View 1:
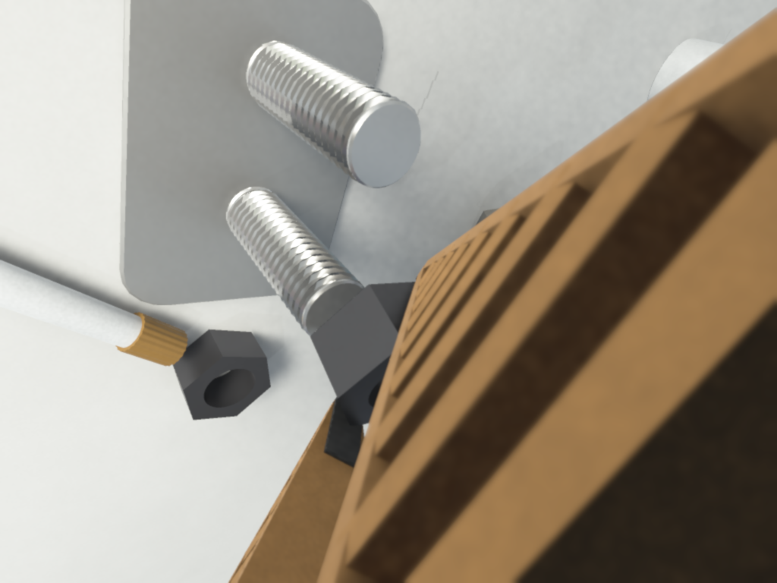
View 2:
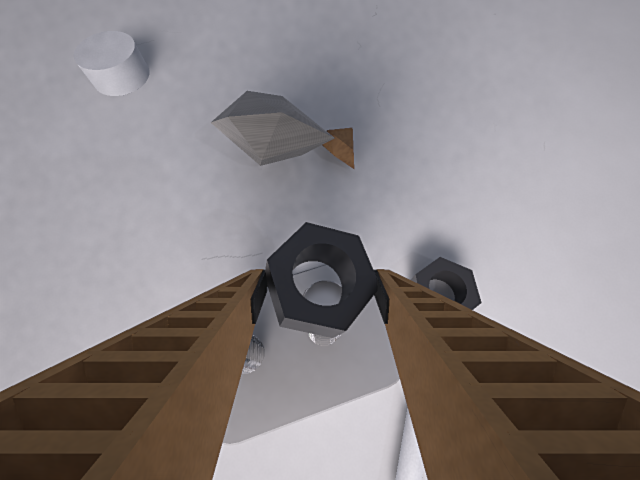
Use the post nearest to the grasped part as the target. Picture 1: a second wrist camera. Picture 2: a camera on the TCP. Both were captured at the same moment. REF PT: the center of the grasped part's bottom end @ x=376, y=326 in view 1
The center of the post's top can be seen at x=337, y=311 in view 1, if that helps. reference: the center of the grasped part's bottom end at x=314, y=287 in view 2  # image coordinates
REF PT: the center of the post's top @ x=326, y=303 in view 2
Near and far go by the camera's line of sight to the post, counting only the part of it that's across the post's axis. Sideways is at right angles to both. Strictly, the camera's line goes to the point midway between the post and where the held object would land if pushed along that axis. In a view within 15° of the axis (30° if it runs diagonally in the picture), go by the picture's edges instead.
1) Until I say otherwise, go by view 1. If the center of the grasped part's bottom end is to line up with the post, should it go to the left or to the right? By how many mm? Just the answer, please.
Left, 4 mm
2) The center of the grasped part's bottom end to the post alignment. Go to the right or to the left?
Left
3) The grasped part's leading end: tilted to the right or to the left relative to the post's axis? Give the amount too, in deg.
Right, 11 degrees
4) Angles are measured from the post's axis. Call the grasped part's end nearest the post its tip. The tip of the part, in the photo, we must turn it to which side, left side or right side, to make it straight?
left
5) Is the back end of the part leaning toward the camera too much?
No
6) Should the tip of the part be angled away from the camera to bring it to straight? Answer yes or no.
yes
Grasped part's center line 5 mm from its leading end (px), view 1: x=387, y=346
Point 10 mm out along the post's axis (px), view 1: x=361, y=341
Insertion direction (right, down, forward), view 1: [-0.56, -0.56, 0.61]
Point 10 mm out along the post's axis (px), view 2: x=326, y=295
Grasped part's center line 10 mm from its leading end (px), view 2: x=321, y=277
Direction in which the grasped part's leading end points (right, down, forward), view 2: [-0.20, 0.40, 0.89]
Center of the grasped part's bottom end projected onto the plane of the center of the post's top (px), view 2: x=315, y=295
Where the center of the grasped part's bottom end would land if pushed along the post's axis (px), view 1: x=353, y=300
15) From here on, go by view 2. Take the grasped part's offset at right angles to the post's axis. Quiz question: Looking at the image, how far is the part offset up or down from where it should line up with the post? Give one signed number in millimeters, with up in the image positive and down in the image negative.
+3 mm
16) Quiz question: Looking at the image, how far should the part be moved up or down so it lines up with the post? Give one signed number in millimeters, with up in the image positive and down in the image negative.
-3 mm
